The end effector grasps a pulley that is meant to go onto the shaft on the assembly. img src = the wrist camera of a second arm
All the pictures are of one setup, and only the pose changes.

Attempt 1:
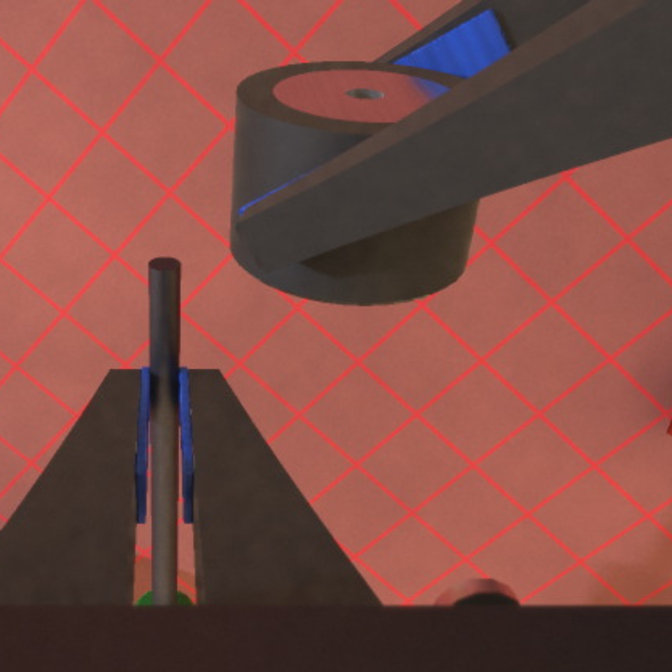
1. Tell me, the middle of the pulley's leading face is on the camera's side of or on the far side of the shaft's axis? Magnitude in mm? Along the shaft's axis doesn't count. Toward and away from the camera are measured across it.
Far side, 5 mm
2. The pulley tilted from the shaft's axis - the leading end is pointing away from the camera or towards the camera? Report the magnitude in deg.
0°
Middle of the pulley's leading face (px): (345, 253)
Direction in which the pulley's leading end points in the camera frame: [0.00, 0.83, 0.56]

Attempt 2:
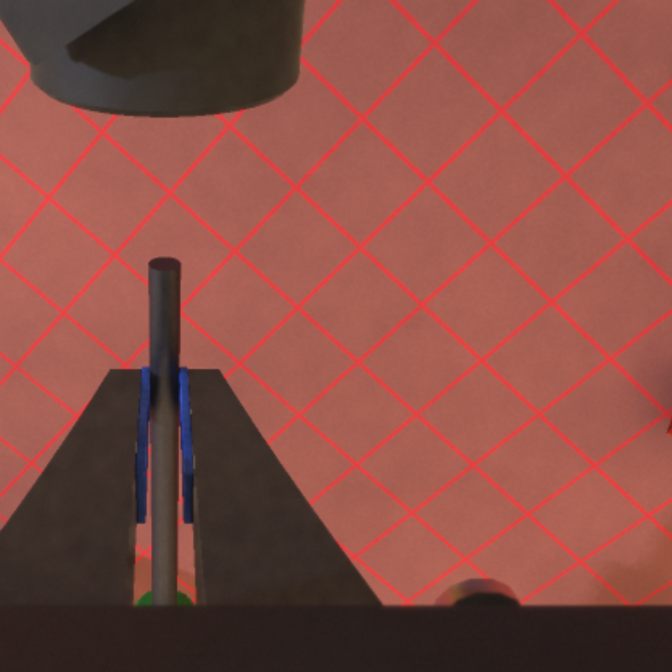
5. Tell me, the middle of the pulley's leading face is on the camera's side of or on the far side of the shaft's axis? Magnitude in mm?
0 mm
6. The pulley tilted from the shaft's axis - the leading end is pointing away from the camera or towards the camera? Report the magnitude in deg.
0°
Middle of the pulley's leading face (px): (164, 79)
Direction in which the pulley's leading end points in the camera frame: [0.00, 0.83, 0.56]

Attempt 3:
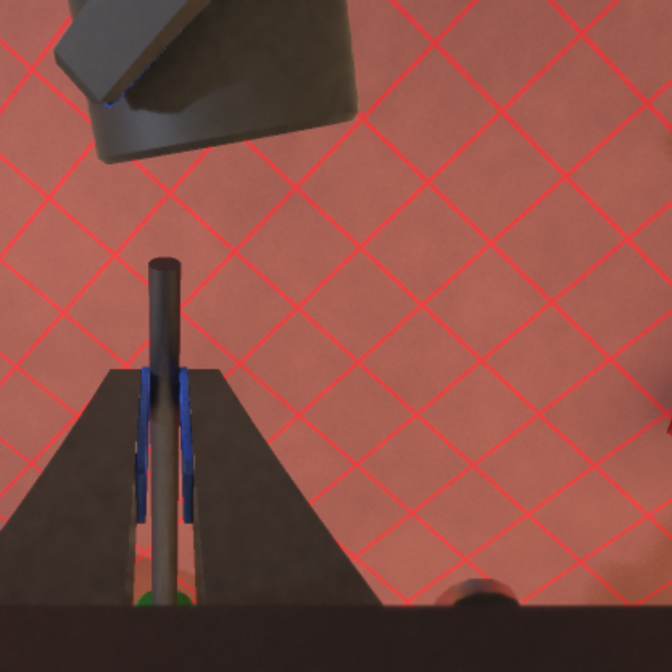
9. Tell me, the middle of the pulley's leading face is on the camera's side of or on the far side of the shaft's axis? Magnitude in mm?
Camera's side, 2 mm
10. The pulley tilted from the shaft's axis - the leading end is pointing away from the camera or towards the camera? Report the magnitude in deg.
Towards, 18°
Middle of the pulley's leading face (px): (227, 142)
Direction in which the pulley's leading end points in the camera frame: [0.17, 0.95, 0.26]
